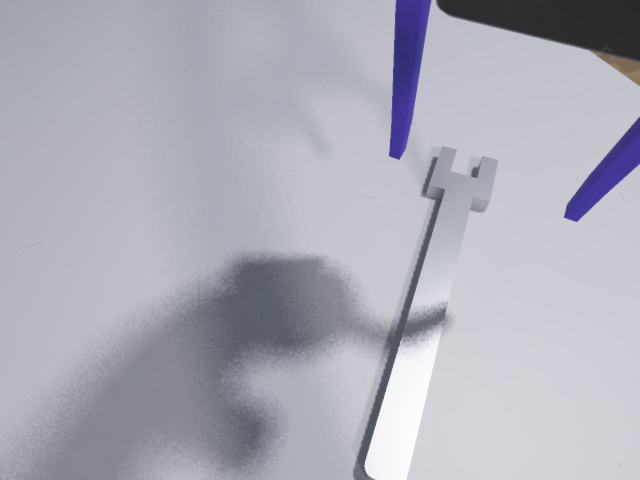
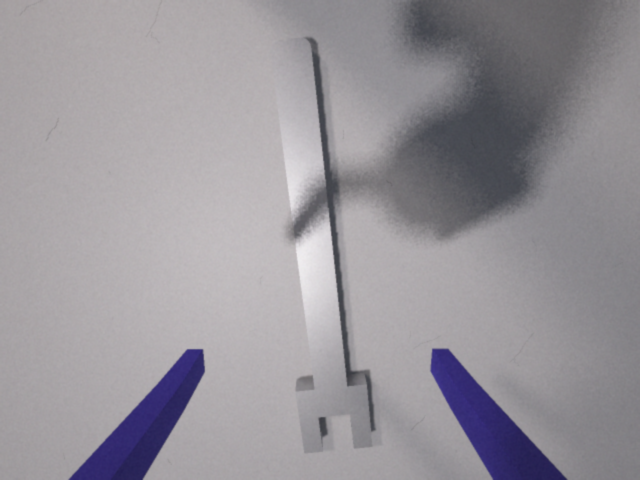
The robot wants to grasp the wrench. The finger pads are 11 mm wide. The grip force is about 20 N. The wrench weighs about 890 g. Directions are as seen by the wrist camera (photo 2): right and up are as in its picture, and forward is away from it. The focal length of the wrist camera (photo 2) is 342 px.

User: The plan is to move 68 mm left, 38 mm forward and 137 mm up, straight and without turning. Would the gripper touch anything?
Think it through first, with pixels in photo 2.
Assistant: Path of the gripper's tip: (317, 360) to (187, 71)
Height above the table: 110 mm to 42 mm
Nothing is in the way.
Answer: No
